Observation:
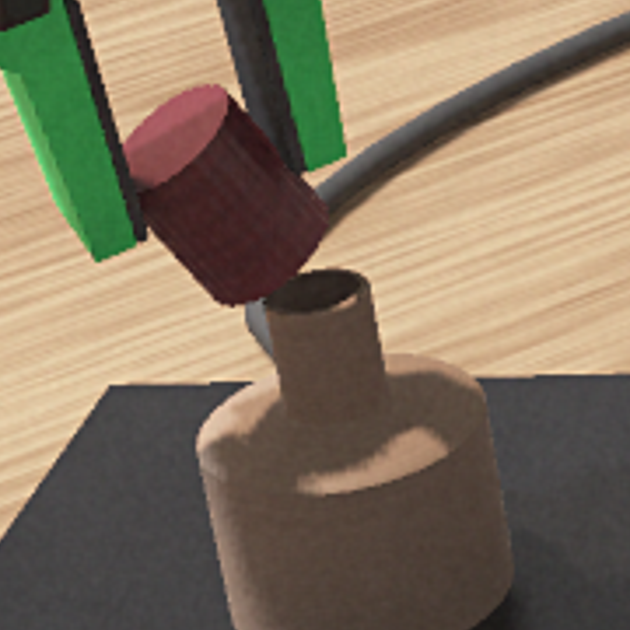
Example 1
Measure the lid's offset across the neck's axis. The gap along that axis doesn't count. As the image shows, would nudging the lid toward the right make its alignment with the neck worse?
No

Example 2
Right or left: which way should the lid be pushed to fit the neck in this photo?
It should be pushed to the right.

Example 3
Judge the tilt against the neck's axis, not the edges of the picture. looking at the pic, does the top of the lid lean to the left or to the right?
left

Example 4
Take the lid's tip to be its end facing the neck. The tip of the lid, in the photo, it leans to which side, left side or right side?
right

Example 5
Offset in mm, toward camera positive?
-5 mm

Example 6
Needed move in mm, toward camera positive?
5 mm

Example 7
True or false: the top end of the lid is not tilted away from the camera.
True

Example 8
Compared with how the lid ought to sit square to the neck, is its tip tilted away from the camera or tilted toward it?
Away from the camera
